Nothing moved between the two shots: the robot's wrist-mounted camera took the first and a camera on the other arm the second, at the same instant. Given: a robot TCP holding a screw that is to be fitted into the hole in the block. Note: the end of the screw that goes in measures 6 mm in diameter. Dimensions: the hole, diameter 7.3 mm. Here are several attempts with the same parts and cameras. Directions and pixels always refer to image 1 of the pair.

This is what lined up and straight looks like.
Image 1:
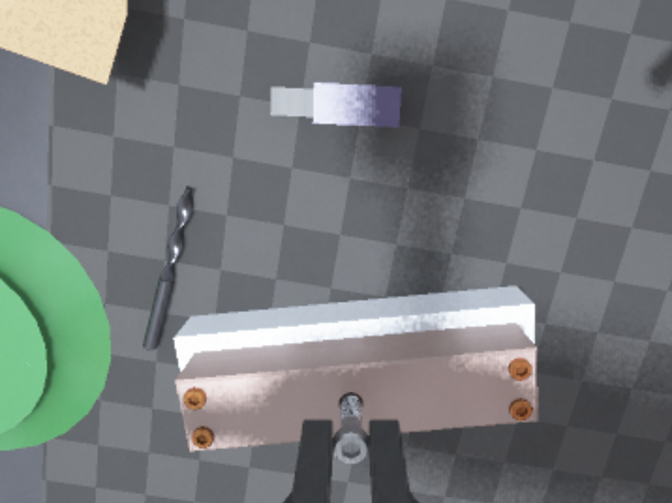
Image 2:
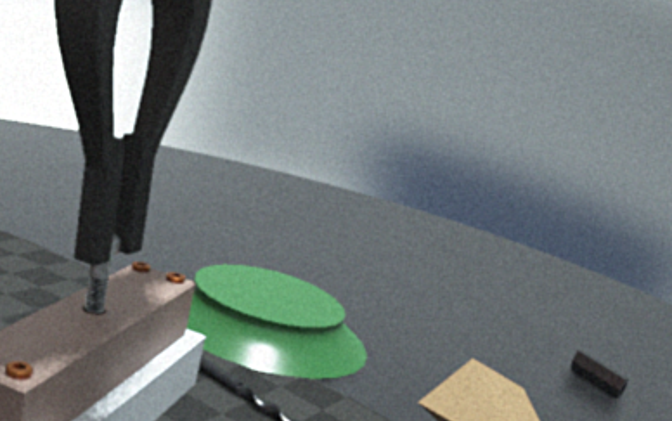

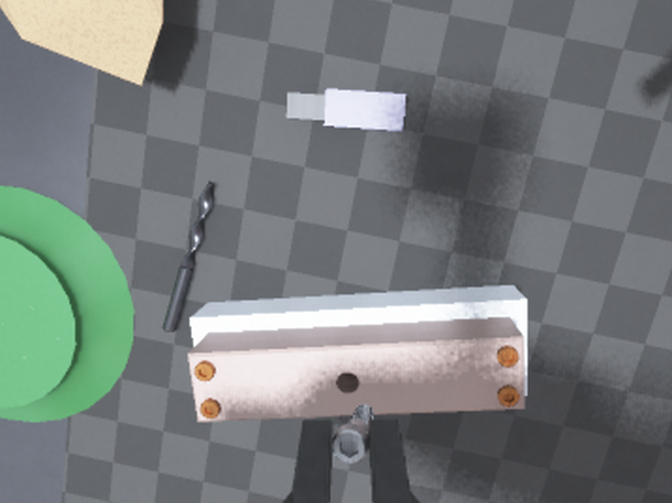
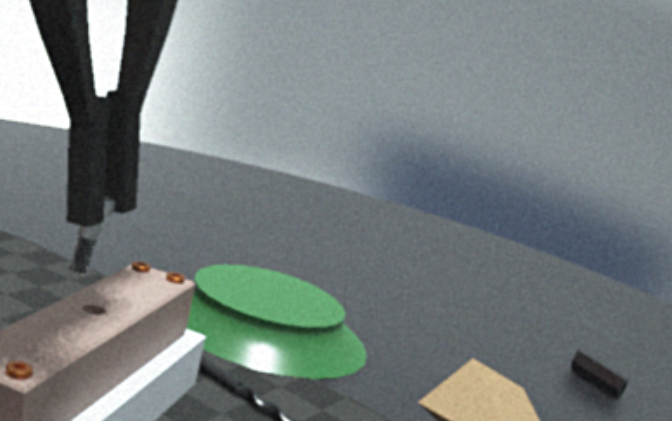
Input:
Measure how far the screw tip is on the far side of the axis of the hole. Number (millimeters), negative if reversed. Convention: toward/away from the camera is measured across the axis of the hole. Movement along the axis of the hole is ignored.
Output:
+3.2

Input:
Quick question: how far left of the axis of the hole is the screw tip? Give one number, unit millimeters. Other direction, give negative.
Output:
-6.2
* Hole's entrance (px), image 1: (347, 382)
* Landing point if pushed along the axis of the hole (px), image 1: (365, 394)
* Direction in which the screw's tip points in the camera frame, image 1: [0.20, -0.12, 0.97]
